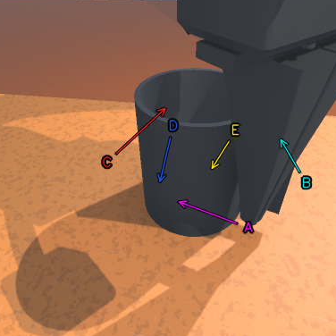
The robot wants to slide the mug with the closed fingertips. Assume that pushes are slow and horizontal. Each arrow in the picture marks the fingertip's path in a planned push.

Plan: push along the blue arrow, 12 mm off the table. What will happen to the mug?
It slides, and turns counterclockwise by about 40° (seen from above).
